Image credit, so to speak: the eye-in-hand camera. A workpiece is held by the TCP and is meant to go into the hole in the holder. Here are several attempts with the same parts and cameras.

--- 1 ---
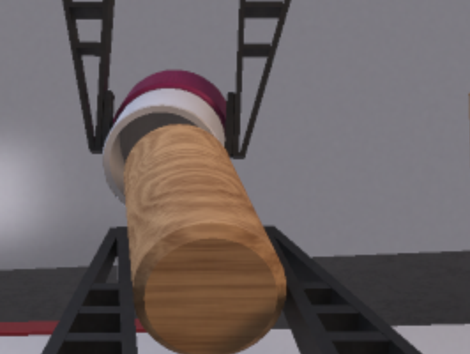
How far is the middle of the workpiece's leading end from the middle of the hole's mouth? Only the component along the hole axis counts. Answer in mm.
7.0 mm

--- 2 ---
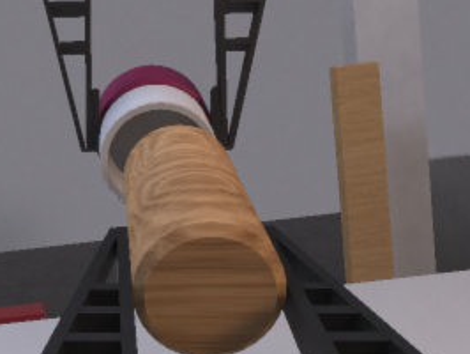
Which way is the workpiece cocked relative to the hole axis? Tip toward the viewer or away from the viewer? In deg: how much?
0 degrees
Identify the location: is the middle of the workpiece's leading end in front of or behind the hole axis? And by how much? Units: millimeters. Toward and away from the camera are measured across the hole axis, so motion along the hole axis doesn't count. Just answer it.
behind, 1.0 mm
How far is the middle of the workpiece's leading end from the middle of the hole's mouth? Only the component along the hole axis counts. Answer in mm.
11.6 mm

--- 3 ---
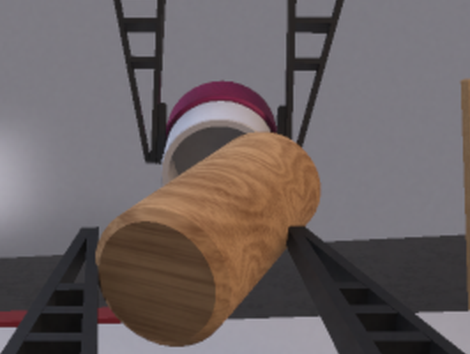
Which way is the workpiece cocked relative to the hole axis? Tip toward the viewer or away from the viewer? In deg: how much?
away, 3 degrees
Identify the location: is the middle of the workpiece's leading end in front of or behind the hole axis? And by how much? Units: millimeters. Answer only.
in front, 3.7 mm
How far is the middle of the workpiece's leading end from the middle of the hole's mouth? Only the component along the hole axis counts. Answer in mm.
18.3 mm
